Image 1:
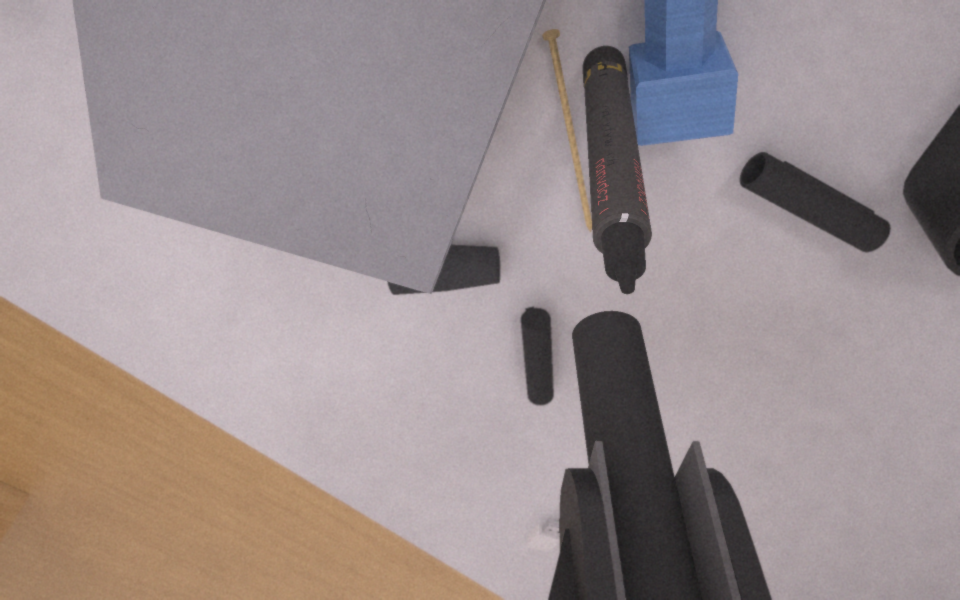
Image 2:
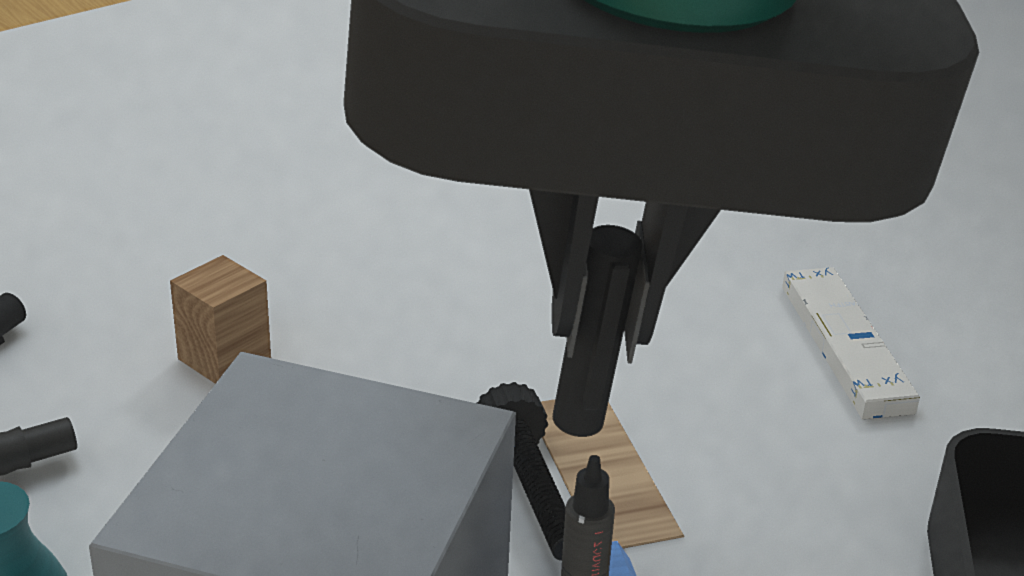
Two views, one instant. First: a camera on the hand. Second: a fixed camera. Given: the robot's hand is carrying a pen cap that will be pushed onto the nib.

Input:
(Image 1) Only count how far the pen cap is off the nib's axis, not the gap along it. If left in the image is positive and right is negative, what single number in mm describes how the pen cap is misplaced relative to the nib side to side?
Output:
+4.6 mm
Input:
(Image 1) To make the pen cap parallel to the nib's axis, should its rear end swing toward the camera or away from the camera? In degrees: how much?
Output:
Toward, 4°
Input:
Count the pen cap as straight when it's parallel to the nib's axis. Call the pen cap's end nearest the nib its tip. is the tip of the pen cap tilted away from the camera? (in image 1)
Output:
no
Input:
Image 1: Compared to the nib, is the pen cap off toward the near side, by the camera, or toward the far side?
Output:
Toward the near side, 1.1 mm.
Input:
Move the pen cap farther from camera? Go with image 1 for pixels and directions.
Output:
Yes
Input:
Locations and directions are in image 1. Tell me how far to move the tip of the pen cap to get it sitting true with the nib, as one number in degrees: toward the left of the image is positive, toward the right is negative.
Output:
-5°
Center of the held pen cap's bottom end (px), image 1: (606, 331)
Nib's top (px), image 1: (627, 289)
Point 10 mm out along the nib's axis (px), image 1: (631, 328)
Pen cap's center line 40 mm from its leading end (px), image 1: (645, 558)
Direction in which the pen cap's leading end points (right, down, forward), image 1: [0.00, -0.74, 0.67]
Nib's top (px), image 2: (594, 458)
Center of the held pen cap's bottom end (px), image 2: (577, 420)
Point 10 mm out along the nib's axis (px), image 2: (597, 425)
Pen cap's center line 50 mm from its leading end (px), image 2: (613, 248)
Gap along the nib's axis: 11.5 mm
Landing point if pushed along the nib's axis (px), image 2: (575, 457)
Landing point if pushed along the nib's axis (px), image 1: (603, 287)
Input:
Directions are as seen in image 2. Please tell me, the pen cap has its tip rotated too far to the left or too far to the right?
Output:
Too far to the left.
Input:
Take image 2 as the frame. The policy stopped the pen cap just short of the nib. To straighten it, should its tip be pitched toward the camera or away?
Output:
Its tip should be pitched toward the camera.
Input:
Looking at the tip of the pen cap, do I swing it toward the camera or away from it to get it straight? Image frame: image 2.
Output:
Toward
